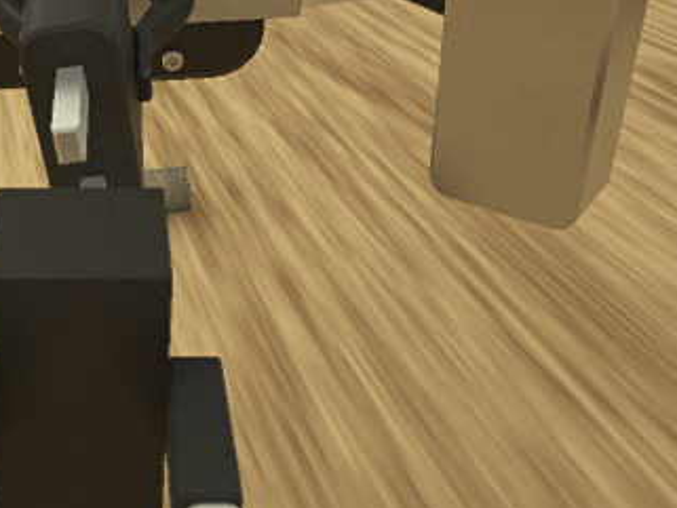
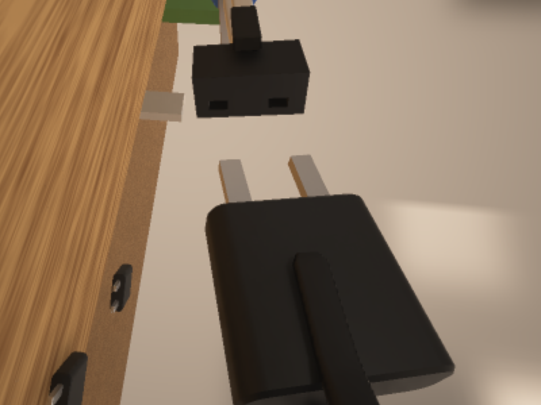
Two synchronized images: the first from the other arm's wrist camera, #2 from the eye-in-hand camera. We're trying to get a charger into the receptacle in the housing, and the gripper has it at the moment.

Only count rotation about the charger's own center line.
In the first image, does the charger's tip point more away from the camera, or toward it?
Toward
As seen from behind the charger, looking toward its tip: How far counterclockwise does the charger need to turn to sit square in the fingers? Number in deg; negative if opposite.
+5.1
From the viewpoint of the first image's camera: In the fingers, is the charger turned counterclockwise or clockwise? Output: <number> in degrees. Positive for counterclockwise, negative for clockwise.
+5.1
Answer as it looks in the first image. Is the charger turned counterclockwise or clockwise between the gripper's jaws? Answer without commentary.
Counterclockwise
